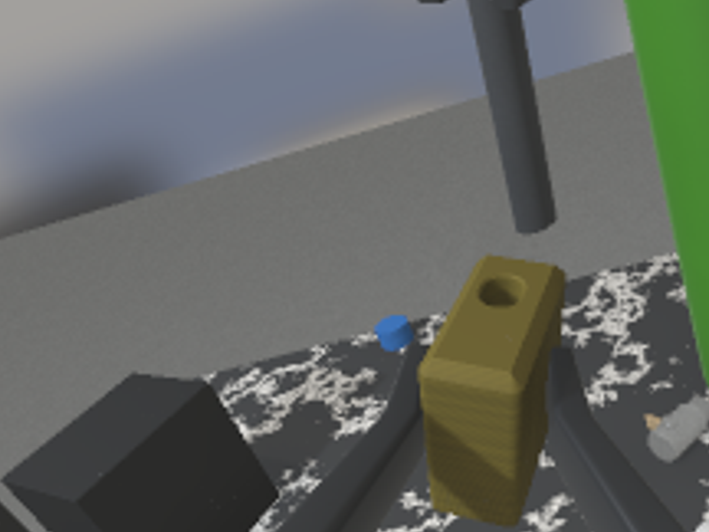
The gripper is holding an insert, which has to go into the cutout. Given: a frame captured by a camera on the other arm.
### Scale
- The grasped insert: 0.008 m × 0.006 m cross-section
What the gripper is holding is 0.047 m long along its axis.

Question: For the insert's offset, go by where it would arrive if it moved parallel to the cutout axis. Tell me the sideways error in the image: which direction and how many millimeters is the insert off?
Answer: Right, 5.5 mm

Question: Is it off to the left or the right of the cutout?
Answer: right

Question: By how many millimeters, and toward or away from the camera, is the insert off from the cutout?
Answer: 4.2 mm away from the camera.

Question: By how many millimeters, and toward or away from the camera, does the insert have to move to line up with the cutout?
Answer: 4.2 mm toward the camera.

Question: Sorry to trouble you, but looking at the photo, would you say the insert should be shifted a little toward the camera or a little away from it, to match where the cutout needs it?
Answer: toward

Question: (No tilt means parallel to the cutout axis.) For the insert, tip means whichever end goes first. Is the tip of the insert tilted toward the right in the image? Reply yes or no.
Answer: yes

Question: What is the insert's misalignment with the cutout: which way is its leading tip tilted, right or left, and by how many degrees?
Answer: Right, 13 degrees

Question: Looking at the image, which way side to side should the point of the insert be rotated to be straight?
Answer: Left

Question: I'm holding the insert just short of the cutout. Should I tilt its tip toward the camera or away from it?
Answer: Away from the camera.

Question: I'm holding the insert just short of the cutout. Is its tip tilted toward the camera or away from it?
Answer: Toward the camera.

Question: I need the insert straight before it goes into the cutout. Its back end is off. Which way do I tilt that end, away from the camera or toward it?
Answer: Toward the camera.
